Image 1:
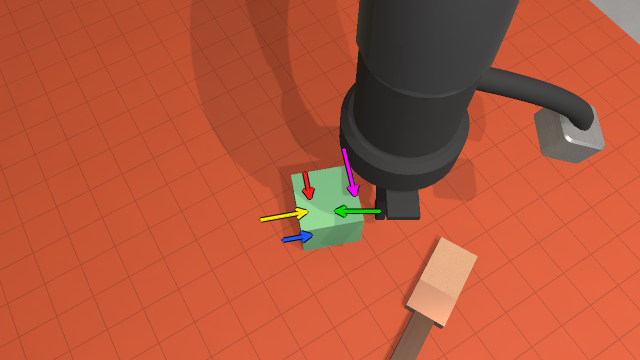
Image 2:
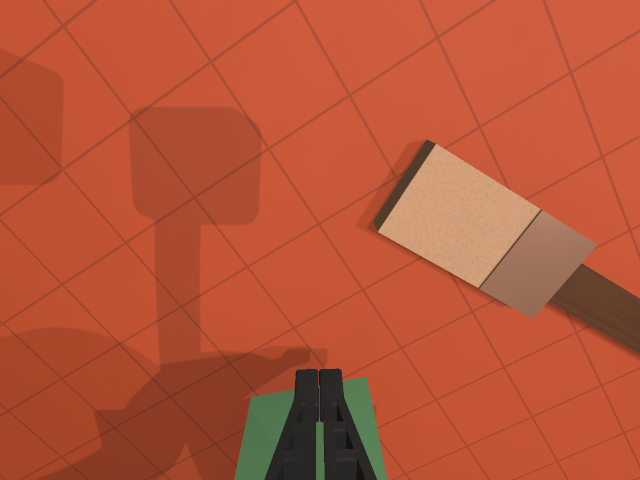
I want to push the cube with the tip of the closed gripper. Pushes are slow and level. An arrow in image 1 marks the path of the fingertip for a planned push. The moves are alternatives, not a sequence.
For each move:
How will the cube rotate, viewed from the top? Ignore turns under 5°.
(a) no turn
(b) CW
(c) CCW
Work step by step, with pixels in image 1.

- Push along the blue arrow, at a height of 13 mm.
Center of mass: (326, 208)
Path: (283, 240) to (310, 235)
Looking along the push, its line passes 17 mm right of the center of mass.
Pushing on the right turns it counterclockwise.
Answer: c

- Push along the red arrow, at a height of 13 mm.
Center of mass: (326, 208)
Path: (304, 173) to (309, 197)
Looking along the push, its line passes 12 mm right of the center of mass.
Pushing on the right turns it counterclockwise.
Answer: c
